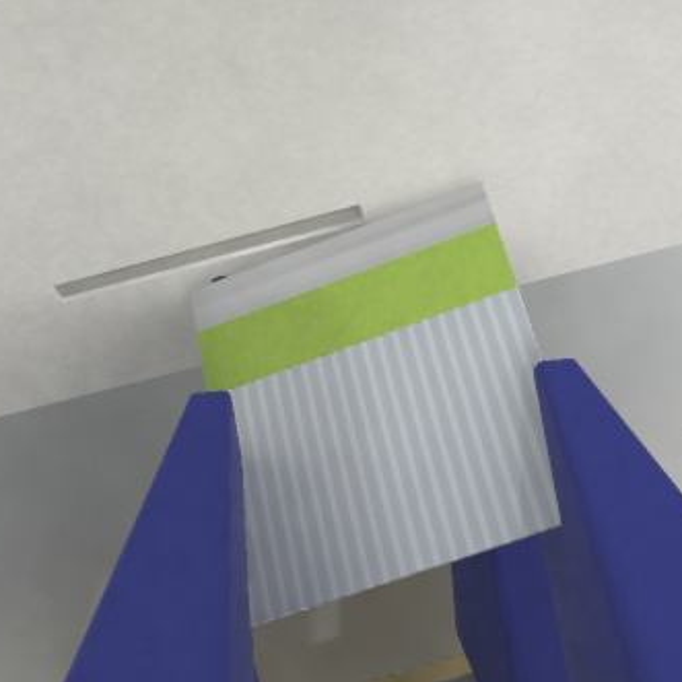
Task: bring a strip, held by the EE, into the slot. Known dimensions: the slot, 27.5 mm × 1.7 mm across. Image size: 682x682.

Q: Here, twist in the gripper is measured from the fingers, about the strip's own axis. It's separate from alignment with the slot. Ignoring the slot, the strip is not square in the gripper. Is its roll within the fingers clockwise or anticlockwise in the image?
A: Anticlockwise
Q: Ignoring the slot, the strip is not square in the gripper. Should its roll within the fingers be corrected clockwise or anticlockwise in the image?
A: Clockwise
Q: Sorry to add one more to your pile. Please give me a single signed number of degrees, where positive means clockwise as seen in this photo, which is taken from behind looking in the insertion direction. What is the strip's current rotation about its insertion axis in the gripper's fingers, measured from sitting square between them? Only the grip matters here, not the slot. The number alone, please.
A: -18
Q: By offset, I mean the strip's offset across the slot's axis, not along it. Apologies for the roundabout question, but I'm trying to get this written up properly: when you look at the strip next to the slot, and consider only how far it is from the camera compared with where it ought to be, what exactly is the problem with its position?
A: It's too close to the camera
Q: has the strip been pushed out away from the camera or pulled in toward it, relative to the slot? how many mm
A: pulled in toward the camera, 2.5 mm
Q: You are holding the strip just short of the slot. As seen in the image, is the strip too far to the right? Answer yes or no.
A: Yes
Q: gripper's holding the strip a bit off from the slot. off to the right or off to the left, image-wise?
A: to the right
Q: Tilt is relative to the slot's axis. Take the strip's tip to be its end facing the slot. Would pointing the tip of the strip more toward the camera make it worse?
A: Yes
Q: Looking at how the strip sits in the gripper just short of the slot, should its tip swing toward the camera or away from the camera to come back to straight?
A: Its tip should swing 11° away from the camera.
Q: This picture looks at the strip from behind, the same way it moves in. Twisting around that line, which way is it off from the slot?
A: Counterclockwise.
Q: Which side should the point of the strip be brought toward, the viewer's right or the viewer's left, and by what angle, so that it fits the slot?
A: The viewer's right, 8°
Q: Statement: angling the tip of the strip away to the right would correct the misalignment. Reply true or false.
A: true
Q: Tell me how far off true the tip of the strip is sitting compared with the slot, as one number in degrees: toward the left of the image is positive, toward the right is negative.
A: 8°
